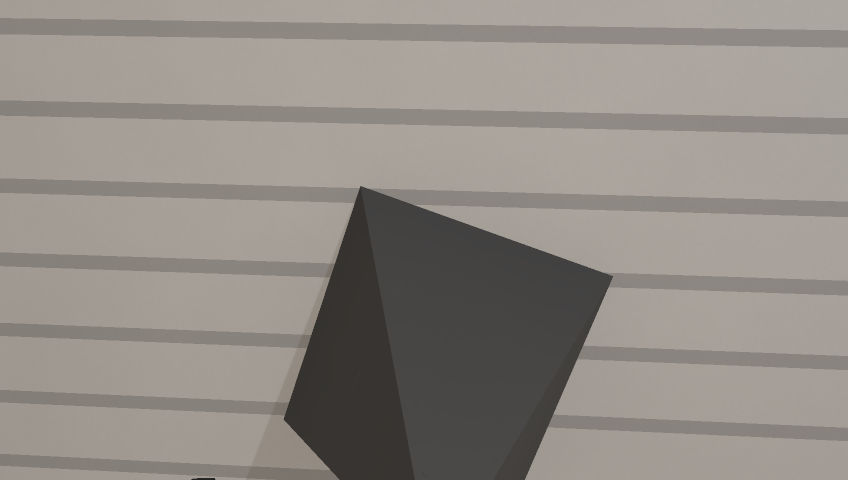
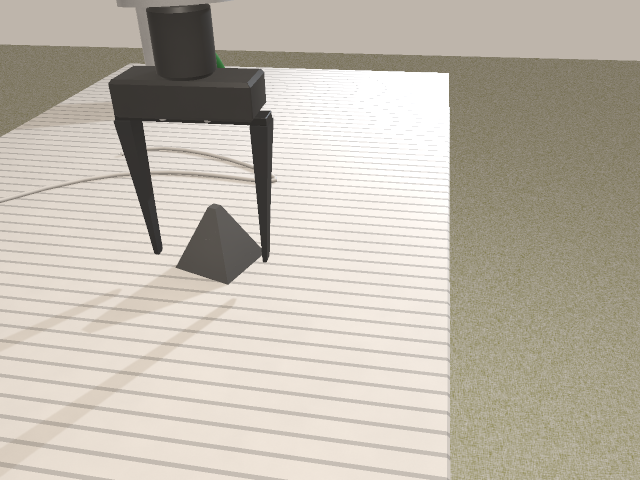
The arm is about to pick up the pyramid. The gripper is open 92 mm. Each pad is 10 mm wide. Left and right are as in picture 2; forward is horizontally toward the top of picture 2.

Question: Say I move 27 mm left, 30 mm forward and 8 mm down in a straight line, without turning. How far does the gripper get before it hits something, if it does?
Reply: About 31 mm
